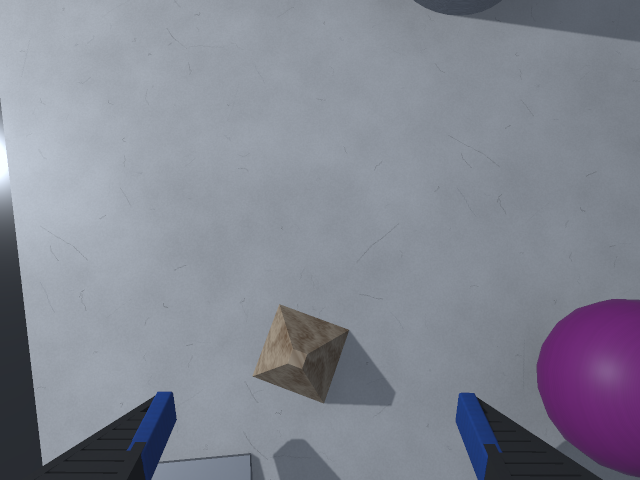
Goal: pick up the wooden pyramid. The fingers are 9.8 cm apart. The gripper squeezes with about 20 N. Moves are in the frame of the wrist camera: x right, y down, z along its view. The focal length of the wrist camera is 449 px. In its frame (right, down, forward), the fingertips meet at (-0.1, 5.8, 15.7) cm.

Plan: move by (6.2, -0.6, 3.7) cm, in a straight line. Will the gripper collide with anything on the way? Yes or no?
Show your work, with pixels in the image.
Path of the gripper's tip: (315, 406) to (461, 360)
Height above the table: 3.4 cm to -0.2 cm
After 2.4 cm, a finger hits the ball at (576, 426).
Answer: Yes

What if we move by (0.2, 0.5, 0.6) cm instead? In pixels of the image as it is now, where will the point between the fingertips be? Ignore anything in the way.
(320, 413)
